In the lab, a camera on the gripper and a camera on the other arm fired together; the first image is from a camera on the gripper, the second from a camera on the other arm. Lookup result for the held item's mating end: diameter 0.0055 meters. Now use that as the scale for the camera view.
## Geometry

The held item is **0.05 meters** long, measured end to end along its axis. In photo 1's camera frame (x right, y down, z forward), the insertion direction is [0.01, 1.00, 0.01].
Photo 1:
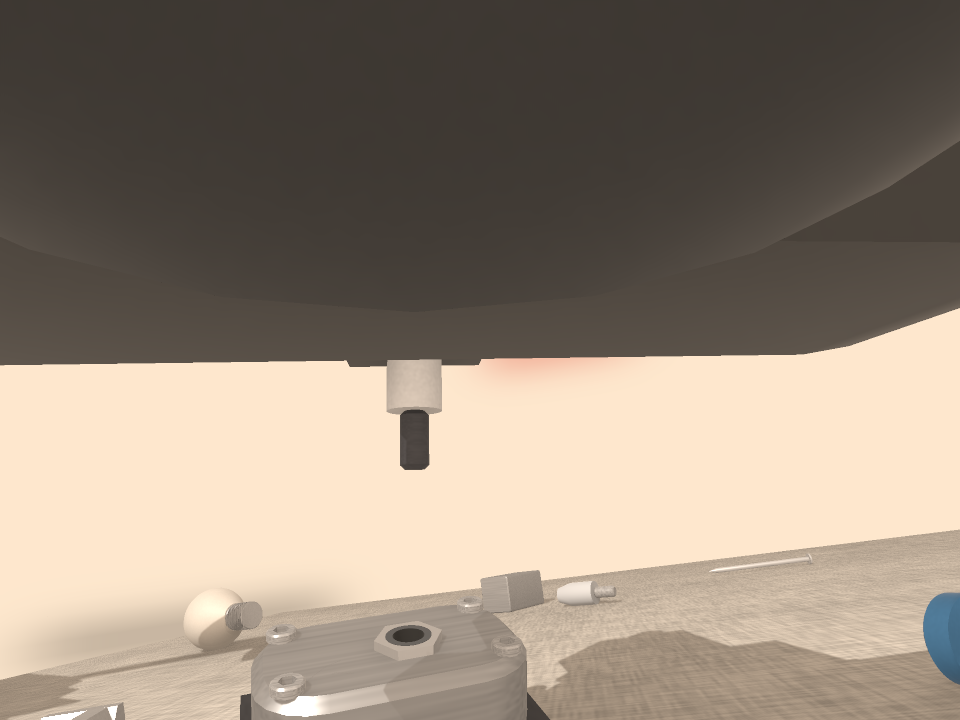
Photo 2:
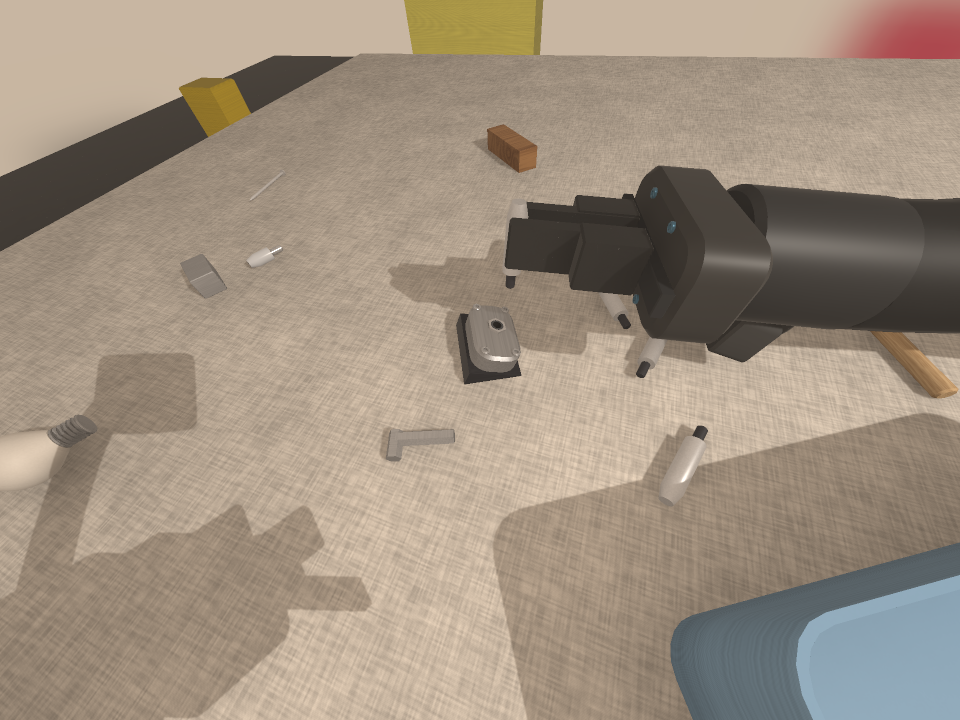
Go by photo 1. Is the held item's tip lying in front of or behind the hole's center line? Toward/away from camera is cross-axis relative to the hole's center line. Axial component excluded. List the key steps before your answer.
Photo 1: tip at (414, 469), hole at (408, 635)
Photo 2: tip at (509, 286), hole at (497, 324)
Let g be the gap along the axis, d the offset away from photo 1's camera, and s the offset to the right in photo 1
s ≈ 1.5 mm
In photo 1 it looks 28.4 mm out along the axis: 0.91 g + 0.41 d = 28.4
In photo 2 it looks -2.0 mm across the axis (right is positive): -0.98 d - 0.21 s = -2.0
Solving: g = 30.4 mm, d = 1.7 mm
=> behind

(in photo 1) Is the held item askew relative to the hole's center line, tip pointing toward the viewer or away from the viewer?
toward
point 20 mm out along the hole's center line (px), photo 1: (407, 527)
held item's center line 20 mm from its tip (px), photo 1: (414, 365)
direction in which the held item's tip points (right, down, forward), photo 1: [0.03, 0.97, -0.23]
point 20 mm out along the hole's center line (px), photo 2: (506, 302)
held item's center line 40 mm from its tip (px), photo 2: (517, 220)
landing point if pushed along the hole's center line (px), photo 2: (494, 322)
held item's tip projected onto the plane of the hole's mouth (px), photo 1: (416, 630)

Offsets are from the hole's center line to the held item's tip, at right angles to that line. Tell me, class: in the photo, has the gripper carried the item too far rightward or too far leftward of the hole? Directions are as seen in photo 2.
It has carried it too far leftward.

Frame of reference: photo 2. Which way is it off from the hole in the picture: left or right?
Left

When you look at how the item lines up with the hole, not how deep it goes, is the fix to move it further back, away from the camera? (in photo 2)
No

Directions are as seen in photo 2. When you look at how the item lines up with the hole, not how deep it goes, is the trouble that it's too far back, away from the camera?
Yes
